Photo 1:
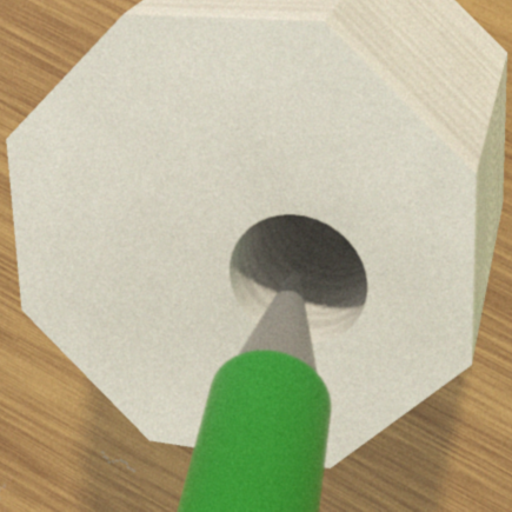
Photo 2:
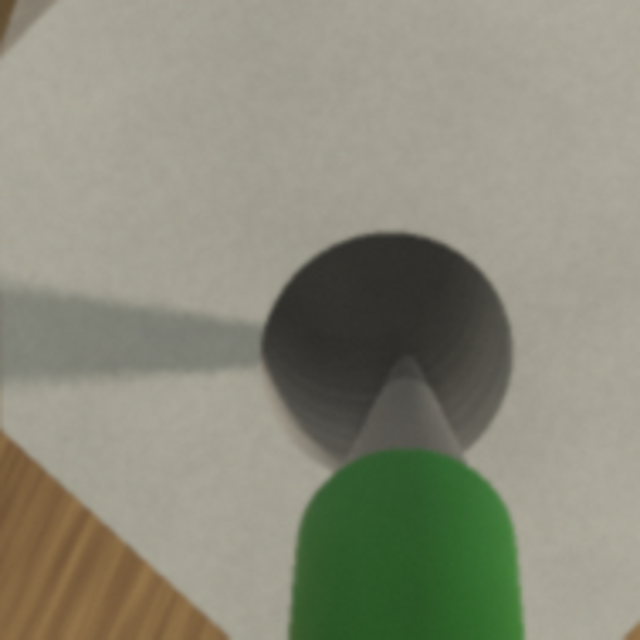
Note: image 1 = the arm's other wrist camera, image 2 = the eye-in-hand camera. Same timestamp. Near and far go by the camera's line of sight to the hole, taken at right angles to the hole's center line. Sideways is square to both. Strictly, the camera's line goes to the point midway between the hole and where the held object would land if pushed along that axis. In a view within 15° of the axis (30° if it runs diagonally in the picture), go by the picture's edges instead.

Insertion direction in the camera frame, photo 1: [0.33, -0.28, 0.90]
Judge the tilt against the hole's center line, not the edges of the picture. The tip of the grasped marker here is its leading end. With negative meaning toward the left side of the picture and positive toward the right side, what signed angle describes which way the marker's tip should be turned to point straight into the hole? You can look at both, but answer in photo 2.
-7°
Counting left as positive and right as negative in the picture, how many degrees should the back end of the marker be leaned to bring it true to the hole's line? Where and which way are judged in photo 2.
-7°
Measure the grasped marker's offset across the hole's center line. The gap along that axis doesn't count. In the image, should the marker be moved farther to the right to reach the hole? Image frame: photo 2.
No
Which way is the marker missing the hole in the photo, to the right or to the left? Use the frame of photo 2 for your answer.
It's missing it to the right.
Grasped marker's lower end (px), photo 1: (294, 276)
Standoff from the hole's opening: 1.8 mm
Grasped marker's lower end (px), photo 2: (406, 364)
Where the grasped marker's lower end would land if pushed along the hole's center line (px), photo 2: (403, 356)
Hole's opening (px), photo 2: (387, 357)
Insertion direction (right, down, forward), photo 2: [-0.10, -0.06, 0.99]
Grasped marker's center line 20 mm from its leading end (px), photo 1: (277, 363)
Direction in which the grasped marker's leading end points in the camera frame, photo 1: [0.20, -0.38, 0.90]
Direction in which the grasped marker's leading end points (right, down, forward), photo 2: [0.00, -0.18, 0.98]
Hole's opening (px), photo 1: (297, 279)
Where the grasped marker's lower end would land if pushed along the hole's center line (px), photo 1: (297, 271)
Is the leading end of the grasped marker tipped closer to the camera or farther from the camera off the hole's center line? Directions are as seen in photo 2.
Closer
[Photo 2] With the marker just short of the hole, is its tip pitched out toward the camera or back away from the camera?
Out toward the camera
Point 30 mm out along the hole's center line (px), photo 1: (241, 390)
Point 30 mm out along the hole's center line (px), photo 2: (429, 506)
